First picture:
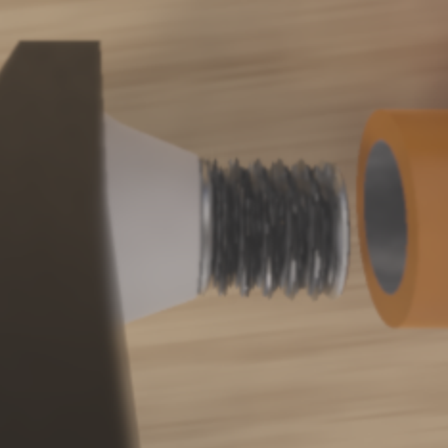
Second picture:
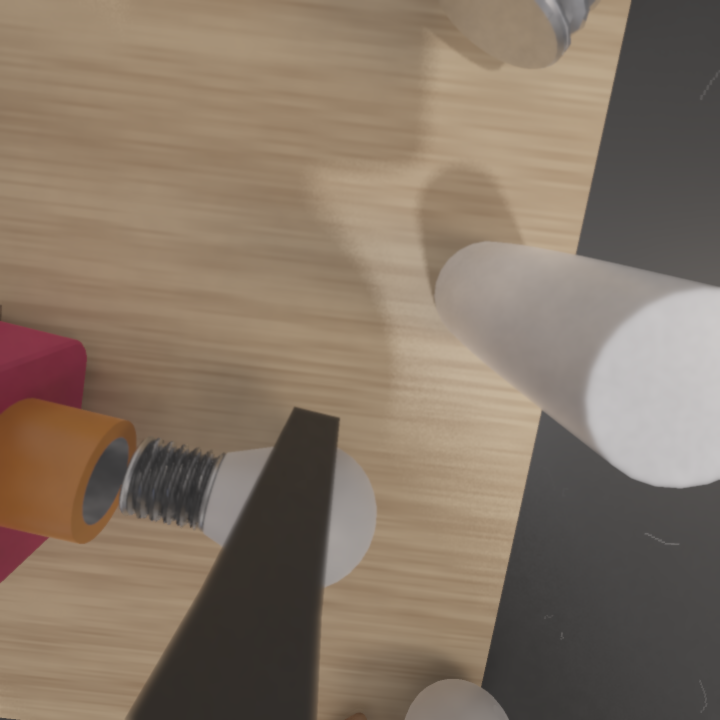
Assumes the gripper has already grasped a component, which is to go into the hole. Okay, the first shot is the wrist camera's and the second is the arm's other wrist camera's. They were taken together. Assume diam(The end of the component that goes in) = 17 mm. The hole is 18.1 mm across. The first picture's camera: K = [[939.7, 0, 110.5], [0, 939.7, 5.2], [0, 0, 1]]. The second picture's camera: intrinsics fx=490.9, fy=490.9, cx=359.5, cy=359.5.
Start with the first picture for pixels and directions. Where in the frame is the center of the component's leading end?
(336, 230)

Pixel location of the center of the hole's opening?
(383, 216)

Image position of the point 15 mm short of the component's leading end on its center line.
(212, 226)

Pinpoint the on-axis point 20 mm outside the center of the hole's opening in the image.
(216, 216)

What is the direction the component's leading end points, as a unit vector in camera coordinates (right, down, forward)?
[1.00, 0.02, -0.03]

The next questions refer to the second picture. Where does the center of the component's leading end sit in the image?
(136, 474)

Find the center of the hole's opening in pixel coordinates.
(107, 480)

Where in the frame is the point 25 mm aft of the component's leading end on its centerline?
(254, 500)

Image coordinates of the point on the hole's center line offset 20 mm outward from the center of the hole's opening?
(202, 502)

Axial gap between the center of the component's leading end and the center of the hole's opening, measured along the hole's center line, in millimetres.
5.3 mm

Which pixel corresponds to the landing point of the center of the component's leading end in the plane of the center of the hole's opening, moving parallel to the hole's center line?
(111, 468)

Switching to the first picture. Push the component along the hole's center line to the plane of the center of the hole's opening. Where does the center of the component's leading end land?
(380, 230)

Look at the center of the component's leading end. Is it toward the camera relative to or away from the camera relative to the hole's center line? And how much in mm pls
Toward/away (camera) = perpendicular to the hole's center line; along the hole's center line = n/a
1.9 mm away

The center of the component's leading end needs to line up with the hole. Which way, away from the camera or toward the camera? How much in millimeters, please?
1.9 mm toward

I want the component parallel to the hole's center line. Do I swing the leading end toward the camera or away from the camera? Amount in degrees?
1° away

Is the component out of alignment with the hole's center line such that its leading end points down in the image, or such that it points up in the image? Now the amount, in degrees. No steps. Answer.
2° down

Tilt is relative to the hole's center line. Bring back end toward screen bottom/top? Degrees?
Toward screen bottom, 2°
